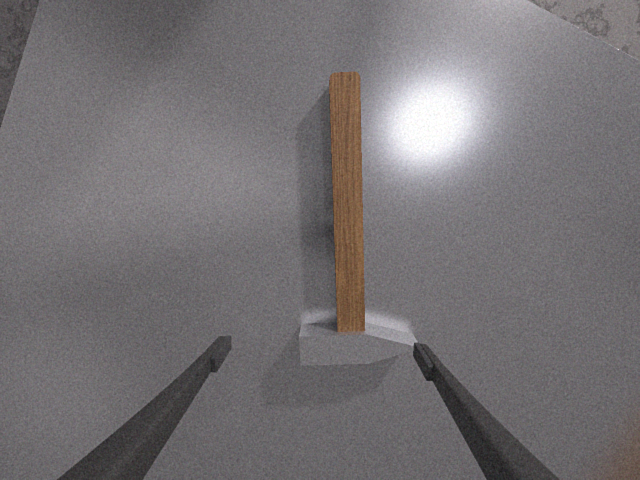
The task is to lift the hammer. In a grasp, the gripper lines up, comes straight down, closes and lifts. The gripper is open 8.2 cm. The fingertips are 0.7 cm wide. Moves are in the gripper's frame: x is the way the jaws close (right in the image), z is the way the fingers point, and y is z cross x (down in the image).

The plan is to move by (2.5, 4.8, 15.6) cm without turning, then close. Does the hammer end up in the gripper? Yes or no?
Yes

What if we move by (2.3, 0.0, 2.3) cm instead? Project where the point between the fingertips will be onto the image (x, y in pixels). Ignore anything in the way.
(367, 326)

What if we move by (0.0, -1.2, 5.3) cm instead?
(323, 285)

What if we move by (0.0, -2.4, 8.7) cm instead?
(324, 256)

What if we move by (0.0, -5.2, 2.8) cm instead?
(325, 225)
